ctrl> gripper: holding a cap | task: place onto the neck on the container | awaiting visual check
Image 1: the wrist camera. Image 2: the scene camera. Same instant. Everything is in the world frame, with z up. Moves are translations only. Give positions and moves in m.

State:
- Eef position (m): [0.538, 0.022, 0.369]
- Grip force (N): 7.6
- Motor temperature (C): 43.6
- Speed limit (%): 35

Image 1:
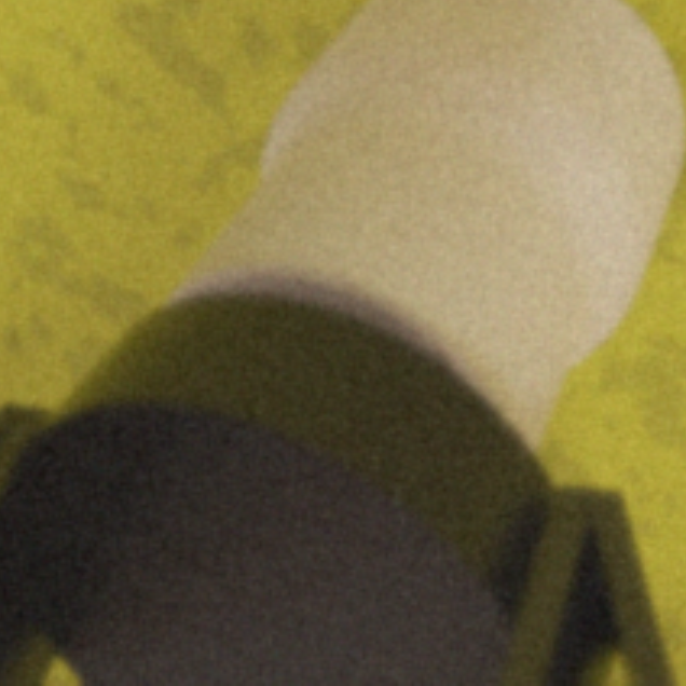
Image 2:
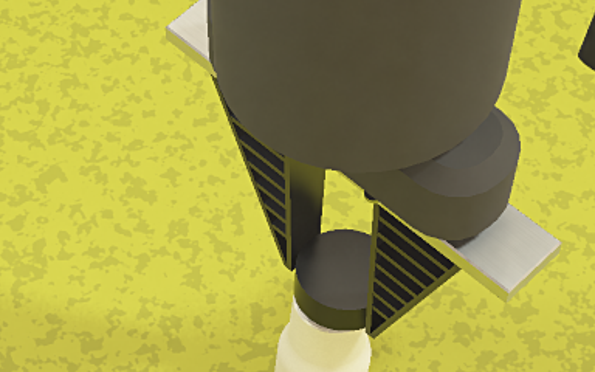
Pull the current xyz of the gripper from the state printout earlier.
[0.538, 0.022, 0.369]
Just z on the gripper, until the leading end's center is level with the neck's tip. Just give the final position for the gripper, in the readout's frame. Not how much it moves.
[0.538, 0.022, 0.362]
